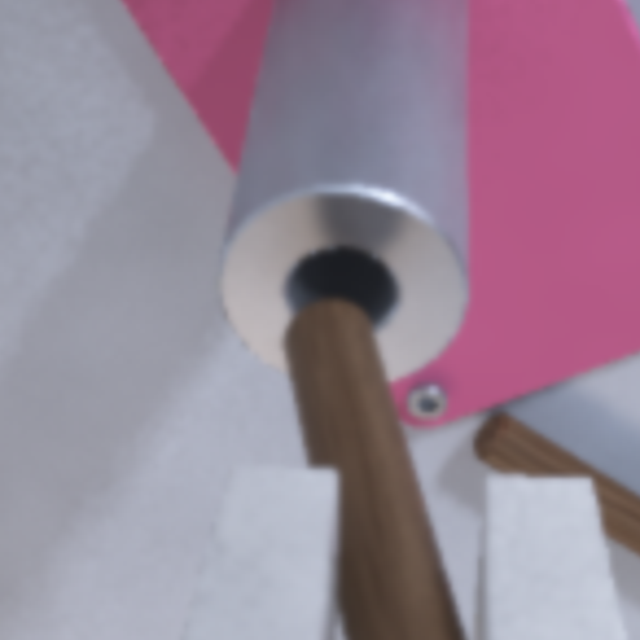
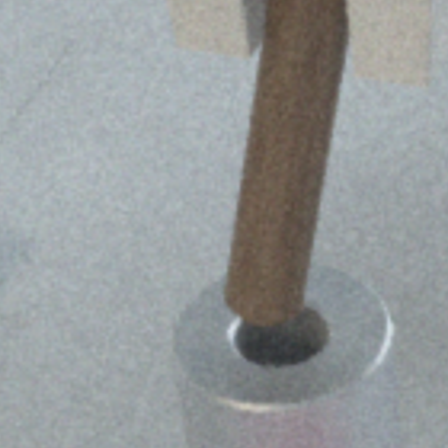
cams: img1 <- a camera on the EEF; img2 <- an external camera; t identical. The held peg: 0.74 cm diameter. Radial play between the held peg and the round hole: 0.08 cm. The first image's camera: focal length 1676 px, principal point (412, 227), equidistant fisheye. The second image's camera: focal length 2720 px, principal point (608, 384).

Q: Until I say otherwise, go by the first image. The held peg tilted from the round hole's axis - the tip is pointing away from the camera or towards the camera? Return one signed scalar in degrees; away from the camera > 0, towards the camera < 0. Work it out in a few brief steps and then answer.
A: Tip at (327, 334)
30 mm back along its center line: (384, 561)
If it were straight, that would be at (299, 609)
The difference has a component of 46.6 px towards the camera
At about 10.22 px/mm, that's 46.6 / 10.22 = 4.6 mm
Its rear end leans asin(4.6 / 30) = 9° that way, so its tip points away from the camera
Answer: +9

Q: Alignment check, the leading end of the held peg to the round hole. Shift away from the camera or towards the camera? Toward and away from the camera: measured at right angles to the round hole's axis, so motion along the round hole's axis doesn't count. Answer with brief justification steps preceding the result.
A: The first image: tip at (327, 334), round hole at (342, 293)
The second image: tip at (262, 307), round hole at (281, 331)
Let g be the gap along the axis, d the offset away from the first image's camera, and s the offset to the right in the first image
s ≈ -0.9 mm
In the first image it looks 3.4 mm out along the axis: 0.6 g + 0.8 d = 3.4
In the second image it looks 2.5 mm out along the axis: 0.75 g - 0.57 d - 0.34 s = 2.5
Solving: g = 3.9 mm, d = 1.3 mm
Answer: Towards

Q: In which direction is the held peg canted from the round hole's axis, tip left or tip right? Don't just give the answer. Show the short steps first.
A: Tip at (327, 334)
30 mm back along its center line: (384, 561)
If it were straight, that would be at (299, 609)
The difference has a component of 80.1 px right
At about 15.05 px/mm, that's 80.1 / 15.05 = 5.3 mm
Its rear end leans asin(5.3 / 30) = 10° that way, so its tip points left
Answer: Left
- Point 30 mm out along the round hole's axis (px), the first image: (317, 555)
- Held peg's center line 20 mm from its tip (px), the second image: (290, 130)
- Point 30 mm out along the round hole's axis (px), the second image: (246, 75)
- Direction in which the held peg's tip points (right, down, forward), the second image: [-0.20, 0.76, 0.61]
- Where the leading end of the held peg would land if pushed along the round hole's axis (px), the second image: (266, 338)
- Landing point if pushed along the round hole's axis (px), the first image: (330, 305)
